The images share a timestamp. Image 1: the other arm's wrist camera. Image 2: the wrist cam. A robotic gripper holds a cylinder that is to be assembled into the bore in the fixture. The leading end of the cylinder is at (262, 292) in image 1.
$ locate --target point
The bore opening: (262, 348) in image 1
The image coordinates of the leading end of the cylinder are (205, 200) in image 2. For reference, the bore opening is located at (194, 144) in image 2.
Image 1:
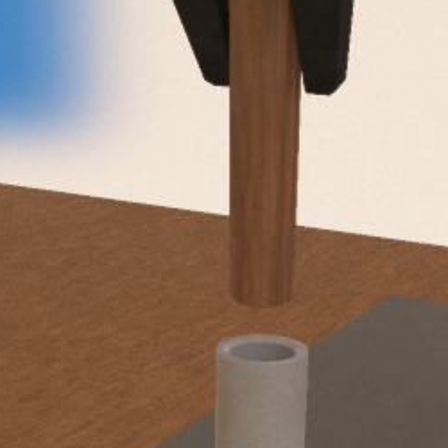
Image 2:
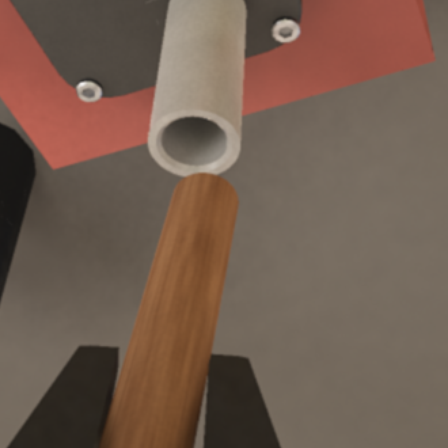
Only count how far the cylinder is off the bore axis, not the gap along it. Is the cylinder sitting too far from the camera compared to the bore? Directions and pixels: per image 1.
Yes

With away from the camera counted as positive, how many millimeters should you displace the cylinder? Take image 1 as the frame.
-6.0 mm

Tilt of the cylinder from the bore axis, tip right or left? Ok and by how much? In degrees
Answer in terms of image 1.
0.5° right

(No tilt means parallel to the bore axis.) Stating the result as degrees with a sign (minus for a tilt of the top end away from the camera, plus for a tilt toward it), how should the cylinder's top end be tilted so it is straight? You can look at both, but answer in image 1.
-12.1°

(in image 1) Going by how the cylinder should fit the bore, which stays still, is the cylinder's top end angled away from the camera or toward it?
The top end is angled 12.1 degrees toward the camera.
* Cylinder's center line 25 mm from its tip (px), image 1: (263, 169)
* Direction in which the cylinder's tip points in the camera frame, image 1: [-0.03, 0.84, 0.54]
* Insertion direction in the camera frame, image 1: [-0.04, 0.94, 0.35]
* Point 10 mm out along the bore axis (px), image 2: (190, 181)
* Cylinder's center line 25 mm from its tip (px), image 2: (185, 287)
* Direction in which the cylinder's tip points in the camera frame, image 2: [0.13, -0.51, 0.85]
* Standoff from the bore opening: 0.94 cm
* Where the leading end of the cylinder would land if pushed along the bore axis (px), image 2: (208, 165)
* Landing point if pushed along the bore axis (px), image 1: (260, 338)
